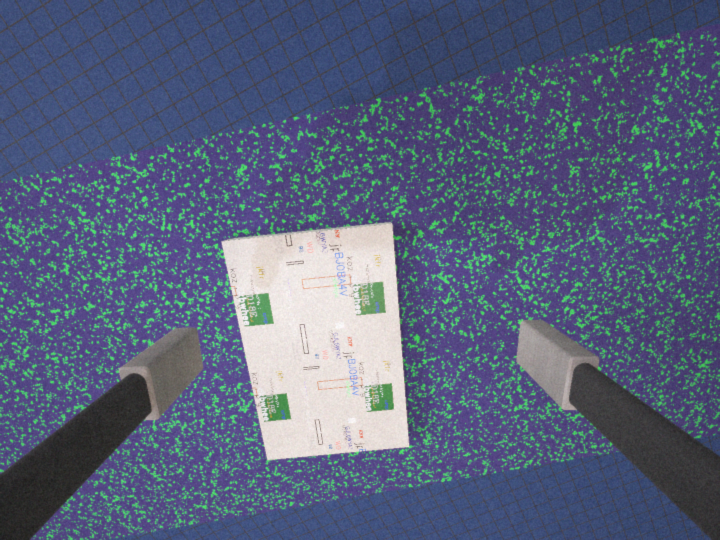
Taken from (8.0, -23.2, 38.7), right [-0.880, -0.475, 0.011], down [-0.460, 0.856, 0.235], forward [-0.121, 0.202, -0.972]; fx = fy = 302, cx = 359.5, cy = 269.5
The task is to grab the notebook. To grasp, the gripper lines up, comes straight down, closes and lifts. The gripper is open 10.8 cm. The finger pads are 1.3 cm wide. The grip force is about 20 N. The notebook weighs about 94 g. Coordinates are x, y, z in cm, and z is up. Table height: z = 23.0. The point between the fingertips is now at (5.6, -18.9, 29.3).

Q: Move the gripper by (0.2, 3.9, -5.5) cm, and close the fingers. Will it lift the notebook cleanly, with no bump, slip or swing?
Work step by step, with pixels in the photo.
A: Open fingertips: (221, 354) and (420, 350)
Their height above the table: 0.8 cm
Way in: clear.
The fingers overlap it by 0.3 cm from their tips.
Width at the pads: 8.3 cm
Once gripped, the pads press on it about 5° from head-on.
Weight: about 94 g
Center of mass: (324, 348), 0.1 cm horizontally from the middle of where it's gripped
The pads can hold that.
Answer: Yes
